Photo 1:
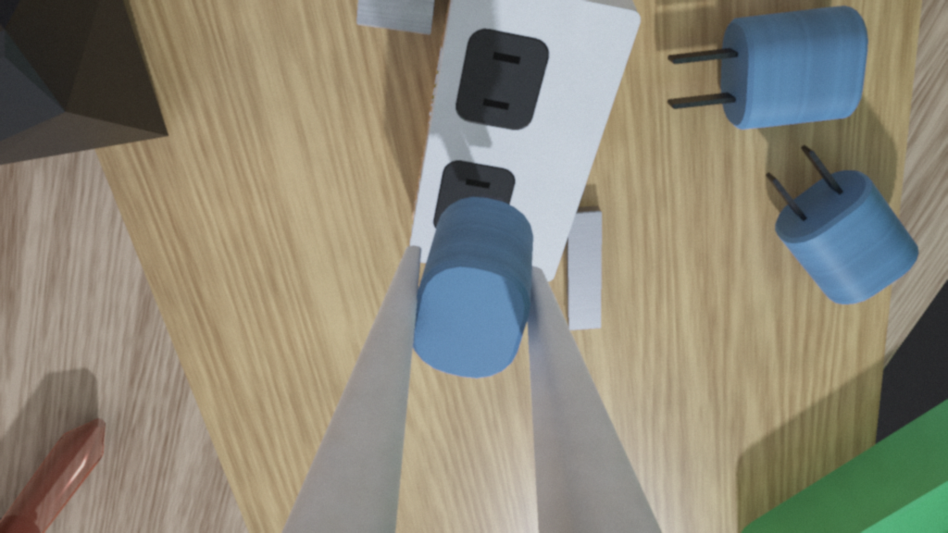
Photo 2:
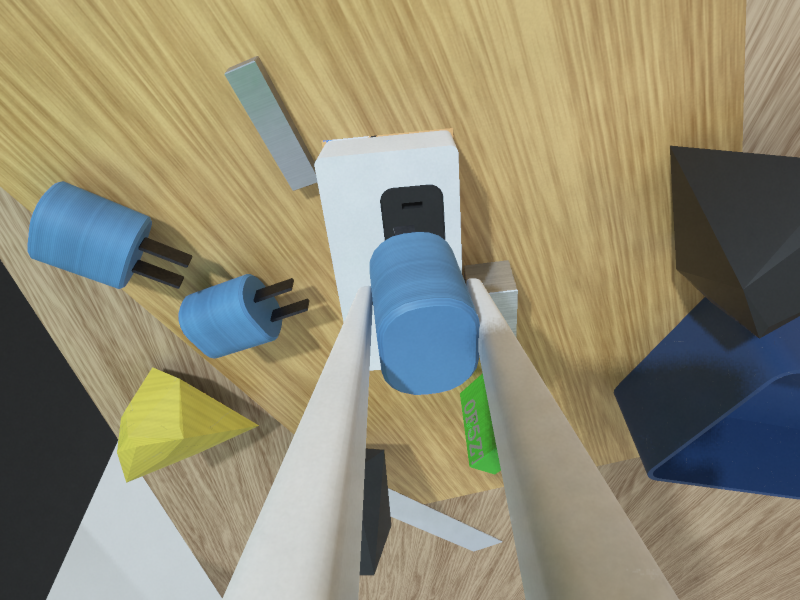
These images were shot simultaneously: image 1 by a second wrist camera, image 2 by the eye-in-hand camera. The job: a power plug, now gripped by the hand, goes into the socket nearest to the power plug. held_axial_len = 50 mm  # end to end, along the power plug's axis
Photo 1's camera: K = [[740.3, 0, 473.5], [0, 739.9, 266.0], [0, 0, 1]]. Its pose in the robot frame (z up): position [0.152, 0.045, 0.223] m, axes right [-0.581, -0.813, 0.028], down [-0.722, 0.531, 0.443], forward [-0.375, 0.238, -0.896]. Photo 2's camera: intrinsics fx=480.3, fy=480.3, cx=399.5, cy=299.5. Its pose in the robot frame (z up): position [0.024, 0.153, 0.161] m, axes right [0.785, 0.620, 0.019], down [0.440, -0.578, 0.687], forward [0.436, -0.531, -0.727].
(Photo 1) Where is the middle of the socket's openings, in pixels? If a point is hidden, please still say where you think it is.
(473, 202)

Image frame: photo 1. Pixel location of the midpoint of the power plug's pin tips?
(486, 218)

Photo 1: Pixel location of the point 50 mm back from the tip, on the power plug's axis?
(468, 324)

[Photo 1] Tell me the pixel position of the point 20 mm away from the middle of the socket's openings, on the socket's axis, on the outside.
(472, 244)

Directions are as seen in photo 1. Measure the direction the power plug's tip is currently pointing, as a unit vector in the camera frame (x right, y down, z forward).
[0.09, -0.51, 0.86]

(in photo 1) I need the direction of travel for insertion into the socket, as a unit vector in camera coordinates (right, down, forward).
[0.01, -0.62, 0.78]

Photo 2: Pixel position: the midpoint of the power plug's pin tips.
(404, 245)

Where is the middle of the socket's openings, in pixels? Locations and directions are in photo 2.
(413, 223)

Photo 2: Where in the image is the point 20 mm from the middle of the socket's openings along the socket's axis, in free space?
(415, 249)

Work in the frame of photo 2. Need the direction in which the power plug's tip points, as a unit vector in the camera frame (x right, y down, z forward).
[-0.11, -0.60, 0.79]

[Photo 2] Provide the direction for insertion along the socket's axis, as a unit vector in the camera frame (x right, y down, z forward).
[0.00, -0.52, 0.86]

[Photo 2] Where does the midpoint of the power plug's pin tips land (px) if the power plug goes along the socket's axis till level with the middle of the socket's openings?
(404, 231)

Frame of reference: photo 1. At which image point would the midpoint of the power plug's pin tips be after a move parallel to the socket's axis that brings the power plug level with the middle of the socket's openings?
(486, 196)

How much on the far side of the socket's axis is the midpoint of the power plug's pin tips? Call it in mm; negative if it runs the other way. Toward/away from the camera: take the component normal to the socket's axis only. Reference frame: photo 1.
-2.0

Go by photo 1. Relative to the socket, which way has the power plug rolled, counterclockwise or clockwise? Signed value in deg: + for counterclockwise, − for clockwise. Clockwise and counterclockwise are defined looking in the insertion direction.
-1

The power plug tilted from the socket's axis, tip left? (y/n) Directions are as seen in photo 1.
No

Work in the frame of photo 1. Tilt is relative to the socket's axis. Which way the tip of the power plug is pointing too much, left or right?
It points too much to the right.

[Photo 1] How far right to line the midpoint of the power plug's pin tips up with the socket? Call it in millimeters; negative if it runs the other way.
-3.7

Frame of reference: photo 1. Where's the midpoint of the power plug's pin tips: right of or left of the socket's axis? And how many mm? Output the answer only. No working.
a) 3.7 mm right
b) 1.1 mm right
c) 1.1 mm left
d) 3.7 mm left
a

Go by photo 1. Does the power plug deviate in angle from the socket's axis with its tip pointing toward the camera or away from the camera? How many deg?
Away, 8°

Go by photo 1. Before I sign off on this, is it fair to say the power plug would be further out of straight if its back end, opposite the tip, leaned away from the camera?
No

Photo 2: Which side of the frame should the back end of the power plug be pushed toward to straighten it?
Left

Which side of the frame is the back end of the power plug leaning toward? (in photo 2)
Right

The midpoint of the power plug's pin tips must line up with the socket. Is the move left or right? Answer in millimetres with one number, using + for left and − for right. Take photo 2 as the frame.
-3.1
